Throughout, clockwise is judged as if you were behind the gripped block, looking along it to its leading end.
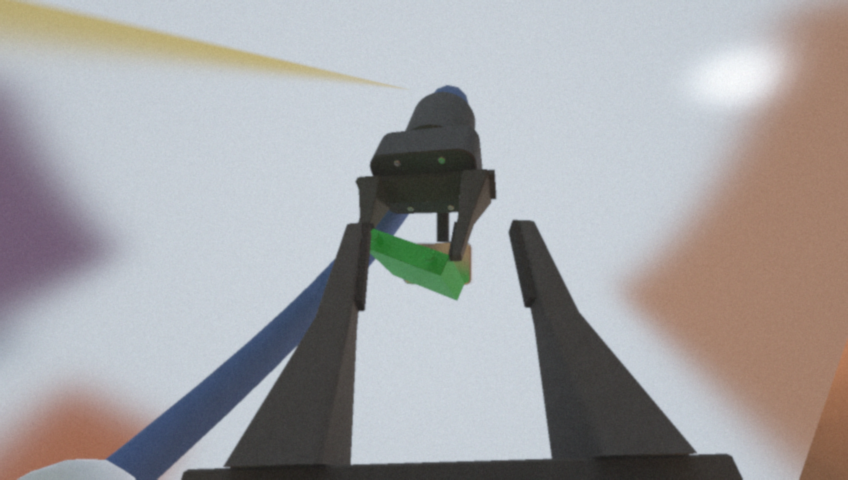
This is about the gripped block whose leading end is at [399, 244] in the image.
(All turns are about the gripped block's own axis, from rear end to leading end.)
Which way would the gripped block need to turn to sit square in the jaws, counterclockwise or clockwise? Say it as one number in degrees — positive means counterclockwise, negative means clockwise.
-19.3
